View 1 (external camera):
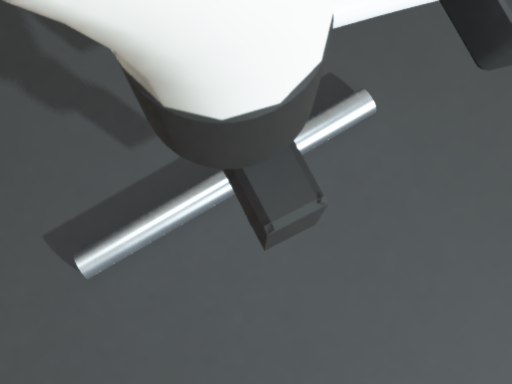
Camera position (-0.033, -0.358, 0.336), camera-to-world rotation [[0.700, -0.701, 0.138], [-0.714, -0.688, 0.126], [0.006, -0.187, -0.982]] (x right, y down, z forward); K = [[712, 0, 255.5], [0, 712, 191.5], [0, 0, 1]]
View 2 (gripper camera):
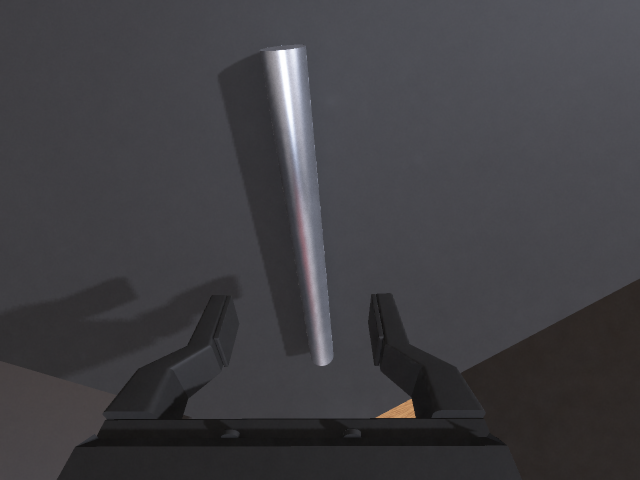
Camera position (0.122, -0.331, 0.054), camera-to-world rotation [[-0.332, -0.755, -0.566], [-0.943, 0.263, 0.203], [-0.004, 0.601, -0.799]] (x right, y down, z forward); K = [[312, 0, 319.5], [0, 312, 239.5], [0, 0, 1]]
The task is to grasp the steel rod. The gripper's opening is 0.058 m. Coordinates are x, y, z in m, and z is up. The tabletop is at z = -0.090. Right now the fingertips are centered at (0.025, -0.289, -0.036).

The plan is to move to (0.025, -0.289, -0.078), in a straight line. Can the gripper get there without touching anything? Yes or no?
Yes

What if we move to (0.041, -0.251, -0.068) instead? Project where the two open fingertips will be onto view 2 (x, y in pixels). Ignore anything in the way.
(168, 257) and (281, 256)

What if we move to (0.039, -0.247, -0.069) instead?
(166, 260) and (276, 259)

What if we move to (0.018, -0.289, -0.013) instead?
(231, 367) and (381, 366)

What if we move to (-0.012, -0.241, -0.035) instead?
(189, 374) and (298, 373)

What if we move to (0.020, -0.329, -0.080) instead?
(325, 233) and (434, 232)

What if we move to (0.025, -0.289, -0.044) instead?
(239, 295) and (366, 294)

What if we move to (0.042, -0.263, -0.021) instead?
(147, 325) and (297, 324)
